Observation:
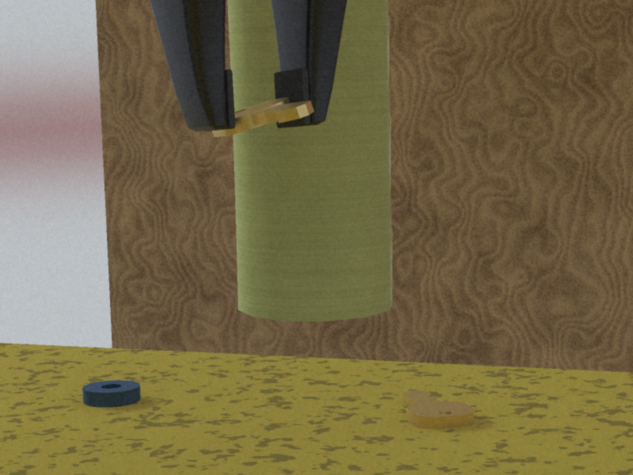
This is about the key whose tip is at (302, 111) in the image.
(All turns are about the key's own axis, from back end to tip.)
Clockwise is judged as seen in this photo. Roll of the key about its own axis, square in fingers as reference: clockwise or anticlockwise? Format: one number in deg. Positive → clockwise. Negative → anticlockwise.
-16.5
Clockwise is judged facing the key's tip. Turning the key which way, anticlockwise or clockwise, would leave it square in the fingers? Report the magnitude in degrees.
16.5° clockwise
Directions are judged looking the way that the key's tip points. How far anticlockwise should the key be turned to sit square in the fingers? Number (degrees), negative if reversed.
16.5
